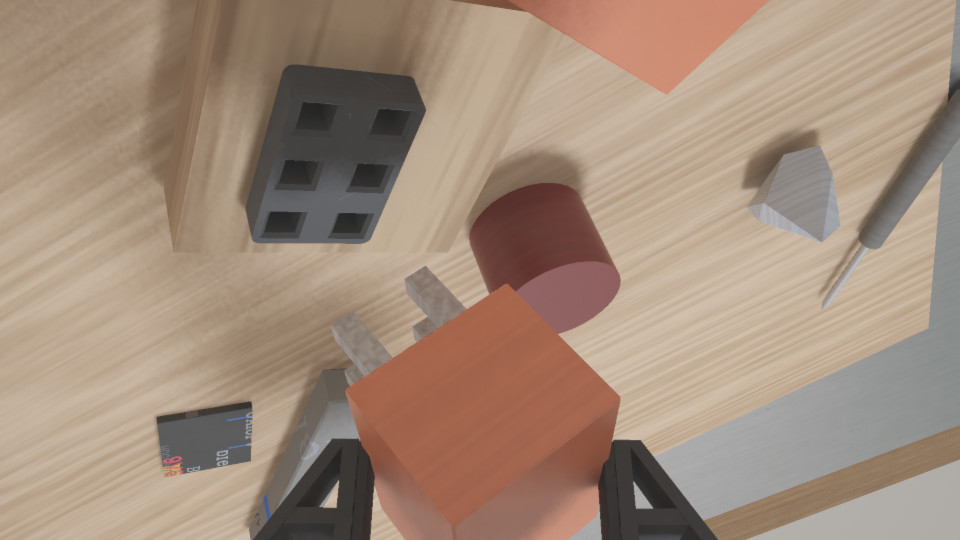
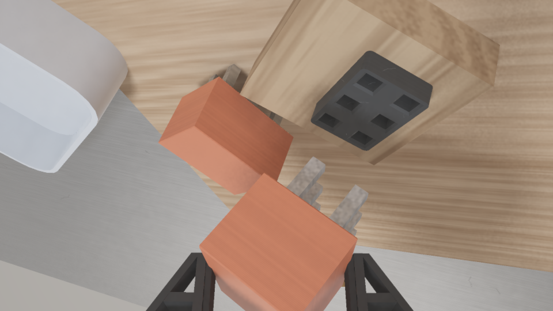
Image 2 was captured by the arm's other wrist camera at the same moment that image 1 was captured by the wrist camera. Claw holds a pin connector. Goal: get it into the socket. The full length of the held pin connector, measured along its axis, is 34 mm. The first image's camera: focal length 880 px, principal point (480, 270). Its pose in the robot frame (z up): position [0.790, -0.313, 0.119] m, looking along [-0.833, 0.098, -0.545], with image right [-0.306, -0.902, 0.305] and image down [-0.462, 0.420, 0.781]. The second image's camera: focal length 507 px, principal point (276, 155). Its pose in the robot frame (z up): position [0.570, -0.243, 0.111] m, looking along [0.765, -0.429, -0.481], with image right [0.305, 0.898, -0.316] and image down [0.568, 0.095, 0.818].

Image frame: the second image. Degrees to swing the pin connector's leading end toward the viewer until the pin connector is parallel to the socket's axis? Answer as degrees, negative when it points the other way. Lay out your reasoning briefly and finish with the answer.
If it were straight, the pin connector would be seen about 64° from end-on
It's seen about 68° from end-on
Its tail end leans 68 - 64 = 4° away from the viewer, so its leading end points toward the viewer
Final answer: -4
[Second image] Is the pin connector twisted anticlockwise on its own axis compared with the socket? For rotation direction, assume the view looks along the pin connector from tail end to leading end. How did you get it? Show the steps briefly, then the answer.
Across its leading end, its midline runs from (311, 181) to (361, 216)
Matched to the socket, that would run from (313, 177) to (358, 219)
So it's rolled about 23° anticlockwise
Final answer: Yes
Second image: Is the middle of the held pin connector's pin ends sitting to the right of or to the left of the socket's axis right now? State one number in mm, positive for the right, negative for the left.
-0.9
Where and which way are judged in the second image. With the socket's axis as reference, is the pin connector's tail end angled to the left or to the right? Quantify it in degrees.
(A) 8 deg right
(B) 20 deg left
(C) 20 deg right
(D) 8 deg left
B
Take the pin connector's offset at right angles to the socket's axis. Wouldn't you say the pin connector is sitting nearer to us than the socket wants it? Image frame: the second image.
Yes
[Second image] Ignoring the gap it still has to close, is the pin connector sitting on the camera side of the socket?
Yes
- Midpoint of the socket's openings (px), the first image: (335, 177)
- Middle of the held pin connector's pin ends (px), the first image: (390, 348)
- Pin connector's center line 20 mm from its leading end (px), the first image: (472, 444)
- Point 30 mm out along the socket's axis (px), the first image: (380, 327)
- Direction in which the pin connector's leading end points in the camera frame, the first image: [-0.62, -0.62, 0.49]
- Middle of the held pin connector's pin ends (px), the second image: (335, 198)
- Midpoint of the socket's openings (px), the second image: (364, 114)
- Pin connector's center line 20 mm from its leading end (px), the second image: (287, 258)
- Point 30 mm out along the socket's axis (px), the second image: (338, 202)
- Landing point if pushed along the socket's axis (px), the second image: (364, 104)
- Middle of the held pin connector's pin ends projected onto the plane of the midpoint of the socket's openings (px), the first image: (343, 193)
